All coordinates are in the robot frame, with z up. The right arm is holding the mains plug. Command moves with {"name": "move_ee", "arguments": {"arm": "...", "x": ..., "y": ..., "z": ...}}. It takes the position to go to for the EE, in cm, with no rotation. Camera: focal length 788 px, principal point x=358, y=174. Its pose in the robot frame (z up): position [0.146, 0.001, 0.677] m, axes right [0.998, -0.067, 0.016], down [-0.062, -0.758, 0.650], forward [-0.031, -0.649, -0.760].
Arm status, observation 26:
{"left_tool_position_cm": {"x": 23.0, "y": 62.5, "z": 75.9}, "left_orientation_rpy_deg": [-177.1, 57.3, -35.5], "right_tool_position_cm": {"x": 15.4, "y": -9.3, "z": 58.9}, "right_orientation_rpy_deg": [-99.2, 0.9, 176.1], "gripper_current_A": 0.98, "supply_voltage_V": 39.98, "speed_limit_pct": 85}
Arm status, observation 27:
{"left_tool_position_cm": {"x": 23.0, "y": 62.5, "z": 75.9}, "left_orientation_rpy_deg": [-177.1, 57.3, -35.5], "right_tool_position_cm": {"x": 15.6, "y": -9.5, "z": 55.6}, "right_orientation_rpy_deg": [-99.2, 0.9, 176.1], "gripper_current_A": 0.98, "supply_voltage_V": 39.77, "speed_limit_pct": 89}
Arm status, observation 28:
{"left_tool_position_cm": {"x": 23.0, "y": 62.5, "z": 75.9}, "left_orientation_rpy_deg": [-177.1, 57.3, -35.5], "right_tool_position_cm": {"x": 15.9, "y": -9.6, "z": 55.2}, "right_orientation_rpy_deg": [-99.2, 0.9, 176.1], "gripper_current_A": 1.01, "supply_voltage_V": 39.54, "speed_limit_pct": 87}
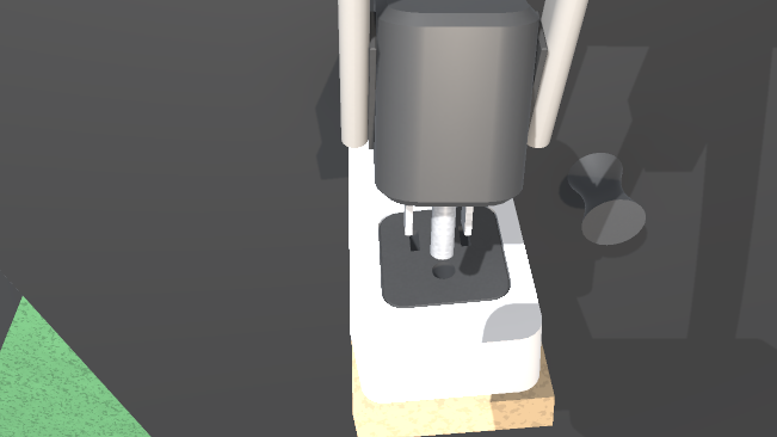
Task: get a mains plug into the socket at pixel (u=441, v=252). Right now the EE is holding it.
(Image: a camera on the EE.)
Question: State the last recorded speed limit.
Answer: 87%
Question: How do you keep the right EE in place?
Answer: {"name": "move_ee", "arguments": {"arm": "right", "x": 15.9, "y": -9.6, "z": 55.2}}
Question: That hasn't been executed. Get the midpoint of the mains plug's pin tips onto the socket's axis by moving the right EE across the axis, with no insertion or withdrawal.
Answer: {"name": "move_ee", "arguments": {"arm": "right", "x": 16.0, "y": -9.6, "z": 53.4}}
